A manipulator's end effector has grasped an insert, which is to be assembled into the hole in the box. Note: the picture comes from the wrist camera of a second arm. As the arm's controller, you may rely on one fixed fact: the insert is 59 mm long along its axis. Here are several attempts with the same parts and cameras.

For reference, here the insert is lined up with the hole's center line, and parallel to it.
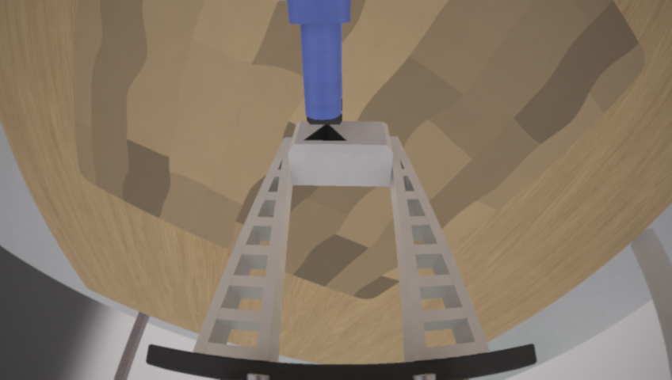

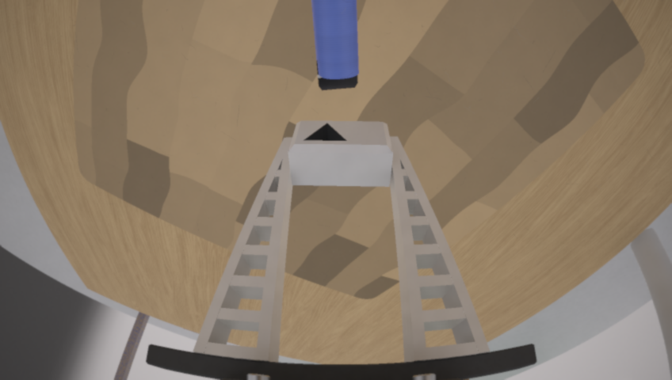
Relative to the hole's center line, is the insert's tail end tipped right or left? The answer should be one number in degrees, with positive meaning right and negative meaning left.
-2.5

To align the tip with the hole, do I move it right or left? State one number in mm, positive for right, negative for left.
-4

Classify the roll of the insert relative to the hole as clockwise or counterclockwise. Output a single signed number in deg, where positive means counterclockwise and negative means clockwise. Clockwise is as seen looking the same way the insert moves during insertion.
7.8
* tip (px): (337, 85)
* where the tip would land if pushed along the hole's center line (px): (337, 140)

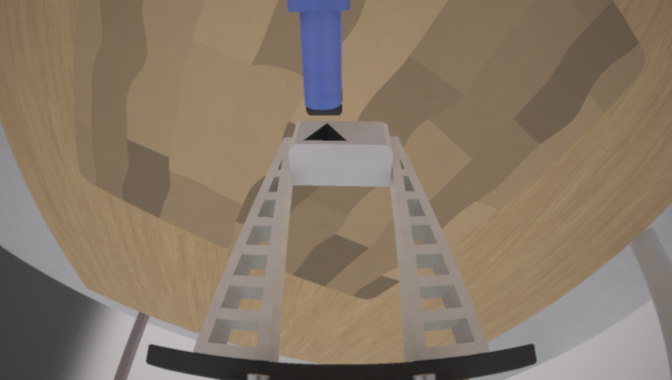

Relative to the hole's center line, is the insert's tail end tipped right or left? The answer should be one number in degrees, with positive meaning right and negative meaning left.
-0.1

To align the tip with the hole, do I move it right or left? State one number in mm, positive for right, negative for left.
0

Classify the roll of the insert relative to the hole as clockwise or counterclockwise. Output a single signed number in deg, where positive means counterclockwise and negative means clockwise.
0.0
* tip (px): (325, 111)
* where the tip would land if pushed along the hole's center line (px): (325, 134)

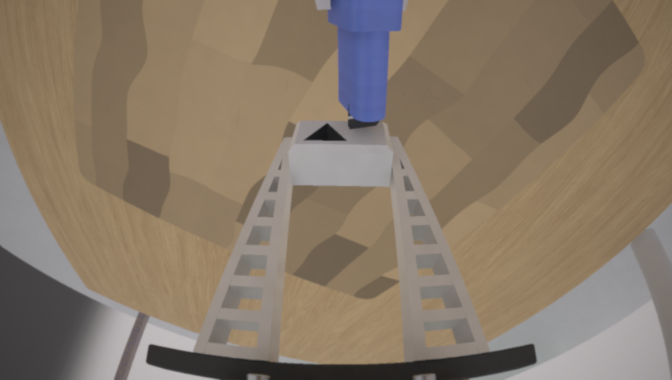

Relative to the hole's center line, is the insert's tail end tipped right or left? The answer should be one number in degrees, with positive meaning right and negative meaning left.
-0.2

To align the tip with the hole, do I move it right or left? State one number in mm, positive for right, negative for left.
-12

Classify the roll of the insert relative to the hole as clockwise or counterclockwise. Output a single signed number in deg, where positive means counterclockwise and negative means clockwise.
19.2
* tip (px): (360, 124)
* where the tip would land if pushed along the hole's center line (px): (360, 127)

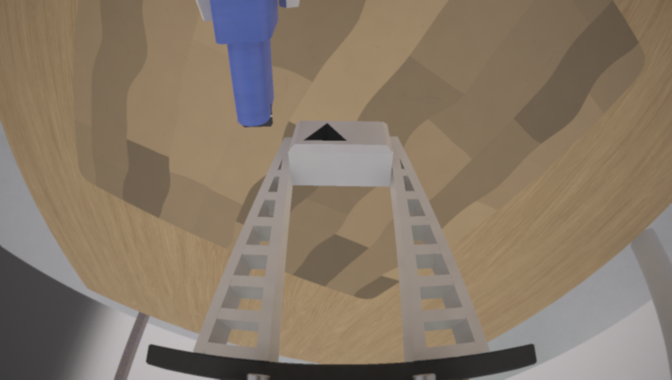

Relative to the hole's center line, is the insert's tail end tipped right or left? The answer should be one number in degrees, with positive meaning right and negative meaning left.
2.1

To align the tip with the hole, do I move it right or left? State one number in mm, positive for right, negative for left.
24

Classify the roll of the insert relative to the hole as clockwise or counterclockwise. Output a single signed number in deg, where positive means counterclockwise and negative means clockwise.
5.9
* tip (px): (258, 122)
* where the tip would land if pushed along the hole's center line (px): (259, 127)
